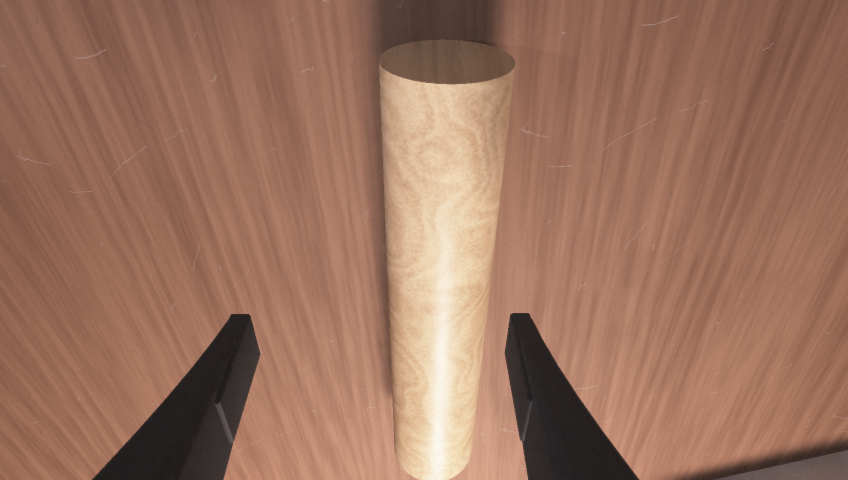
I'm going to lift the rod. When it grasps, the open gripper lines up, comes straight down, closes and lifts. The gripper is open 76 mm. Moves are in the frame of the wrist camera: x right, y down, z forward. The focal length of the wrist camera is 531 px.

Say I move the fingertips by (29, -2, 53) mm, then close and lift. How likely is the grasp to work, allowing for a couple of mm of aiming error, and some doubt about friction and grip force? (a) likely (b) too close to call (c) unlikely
a

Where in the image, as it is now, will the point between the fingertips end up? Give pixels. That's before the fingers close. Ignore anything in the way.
(464, 306)

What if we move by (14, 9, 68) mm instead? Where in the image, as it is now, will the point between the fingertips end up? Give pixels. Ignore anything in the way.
(427, 327)

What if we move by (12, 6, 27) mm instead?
(421, 336)

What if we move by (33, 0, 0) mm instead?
(489, 333)

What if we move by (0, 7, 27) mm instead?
(387, 339)

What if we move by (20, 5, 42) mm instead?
(442, 328)

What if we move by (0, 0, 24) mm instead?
(387, 321)

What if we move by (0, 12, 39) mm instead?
(390, 347)

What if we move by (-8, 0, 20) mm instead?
(362, 323)
